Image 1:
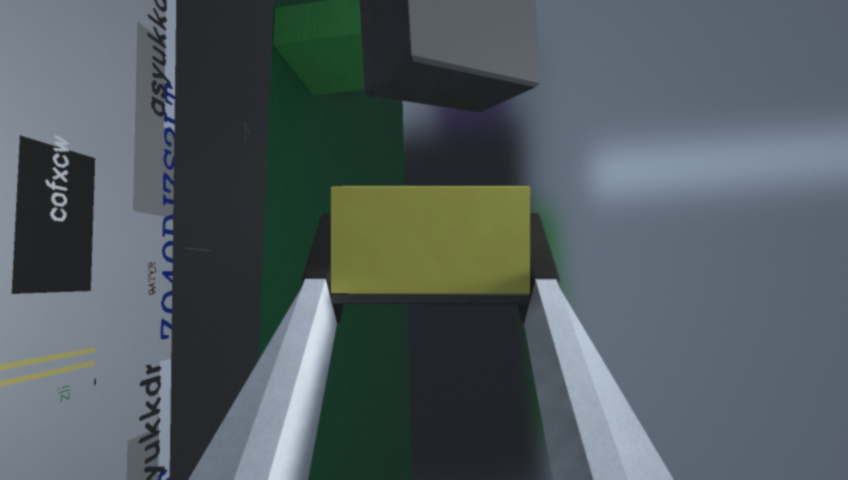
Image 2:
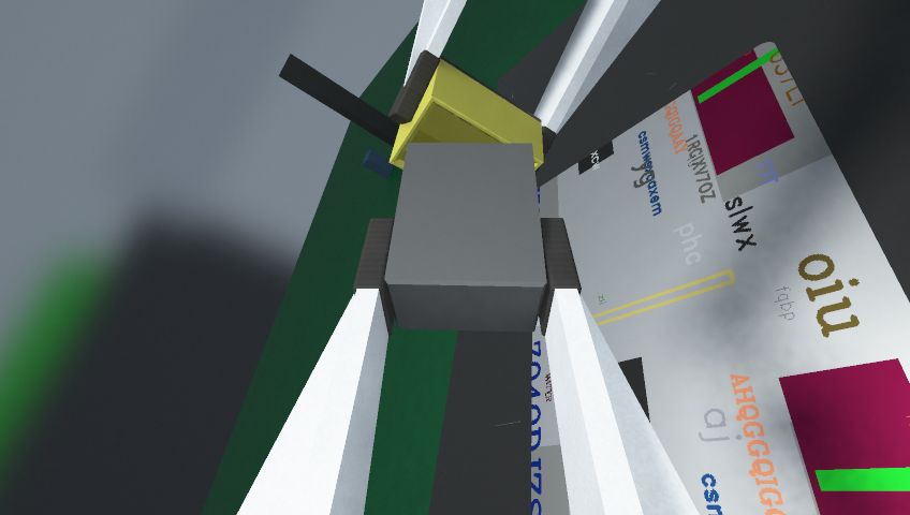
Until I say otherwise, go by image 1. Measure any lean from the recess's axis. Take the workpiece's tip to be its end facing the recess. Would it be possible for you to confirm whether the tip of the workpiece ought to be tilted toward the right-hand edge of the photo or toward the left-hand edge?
It ought to be tilted toward the left-hand edge.
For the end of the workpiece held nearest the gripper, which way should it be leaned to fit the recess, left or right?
right
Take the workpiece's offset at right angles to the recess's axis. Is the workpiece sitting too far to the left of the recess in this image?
No
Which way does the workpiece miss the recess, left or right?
right
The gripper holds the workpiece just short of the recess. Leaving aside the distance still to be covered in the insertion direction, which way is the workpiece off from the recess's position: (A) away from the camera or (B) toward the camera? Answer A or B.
B
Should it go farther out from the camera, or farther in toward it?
Farther out from the camera, 14.9 mm.
